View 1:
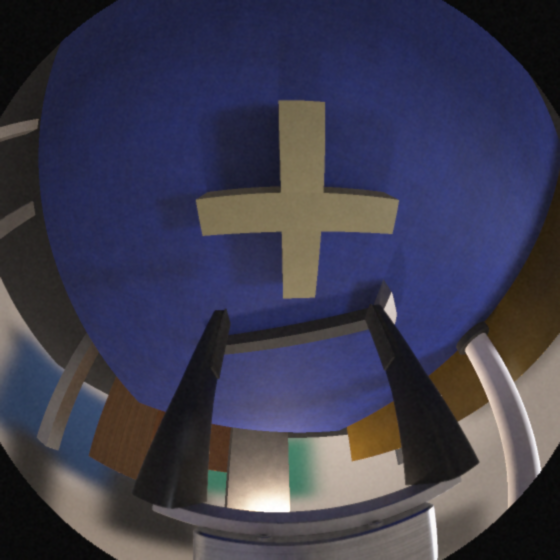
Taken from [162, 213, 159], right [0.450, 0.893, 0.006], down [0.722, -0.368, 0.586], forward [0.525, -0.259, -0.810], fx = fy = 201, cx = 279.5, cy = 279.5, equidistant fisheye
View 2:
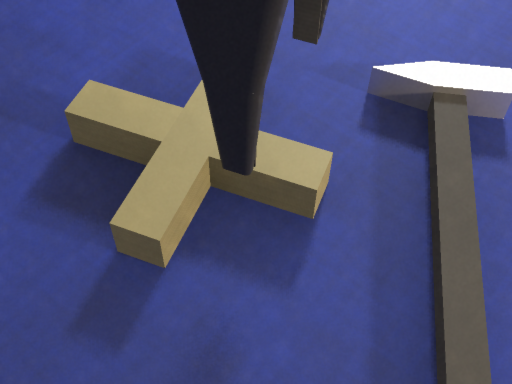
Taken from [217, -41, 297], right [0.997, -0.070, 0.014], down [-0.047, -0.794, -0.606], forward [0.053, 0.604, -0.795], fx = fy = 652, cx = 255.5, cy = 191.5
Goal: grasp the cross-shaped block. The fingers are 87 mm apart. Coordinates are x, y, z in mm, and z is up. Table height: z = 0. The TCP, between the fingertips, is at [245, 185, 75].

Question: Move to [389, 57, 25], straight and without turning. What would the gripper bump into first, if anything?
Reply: Nothing

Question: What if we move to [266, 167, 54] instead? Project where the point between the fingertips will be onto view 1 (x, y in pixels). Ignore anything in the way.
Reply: [286, 318]

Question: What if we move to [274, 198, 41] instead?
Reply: [325, 300]
